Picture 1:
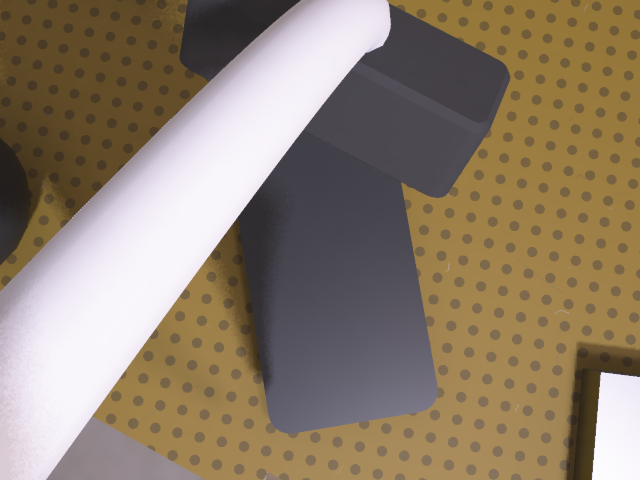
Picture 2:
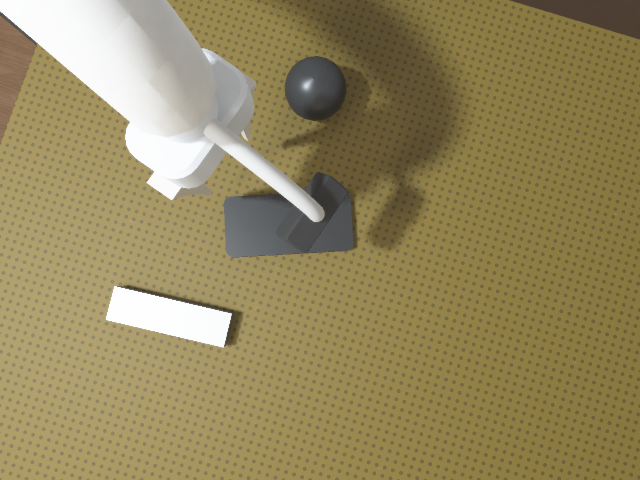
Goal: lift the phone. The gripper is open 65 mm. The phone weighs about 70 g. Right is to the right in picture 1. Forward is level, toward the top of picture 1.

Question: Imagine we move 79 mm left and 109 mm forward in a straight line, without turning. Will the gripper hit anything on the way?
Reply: Yes.
